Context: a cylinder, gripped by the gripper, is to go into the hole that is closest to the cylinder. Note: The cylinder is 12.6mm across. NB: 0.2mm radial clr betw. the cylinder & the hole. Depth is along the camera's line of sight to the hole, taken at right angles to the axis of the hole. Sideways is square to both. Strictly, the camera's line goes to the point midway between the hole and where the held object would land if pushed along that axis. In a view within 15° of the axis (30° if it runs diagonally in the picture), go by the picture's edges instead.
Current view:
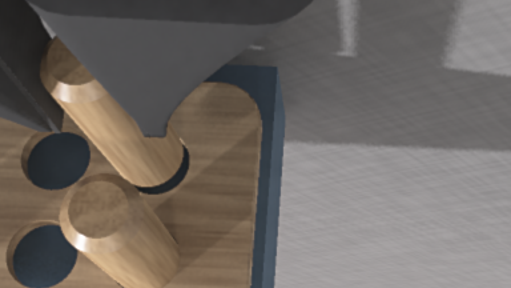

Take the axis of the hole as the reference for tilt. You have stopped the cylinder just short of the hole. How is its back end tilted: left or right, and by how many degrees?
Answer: Left, 2.1°
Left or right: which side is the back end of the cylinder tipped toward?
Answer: Left
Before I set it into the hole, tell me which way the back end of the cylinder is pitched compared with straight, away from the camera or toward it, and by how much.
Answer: Away from the camera by 2.2°
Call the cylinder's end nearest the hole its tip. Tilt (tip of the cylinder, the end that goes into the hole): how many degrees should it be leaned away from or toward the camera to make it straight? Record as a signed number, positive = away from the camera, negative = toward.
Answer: 2.2°
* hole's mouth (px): (155, 161)
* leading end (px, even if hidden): (151, 158)
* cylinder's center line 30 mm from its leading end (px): (98, 85)
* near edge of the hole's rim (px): (172, 189)
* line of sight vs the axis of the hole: 23.6°
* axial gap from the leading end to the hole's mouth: 2.2 mm
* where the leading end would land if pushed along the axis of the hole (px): (154, 162)
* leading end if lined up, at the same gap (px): (152, 157)
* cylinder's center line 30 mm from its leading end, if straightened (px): (108, 87)
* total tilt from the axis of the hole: 3.1°
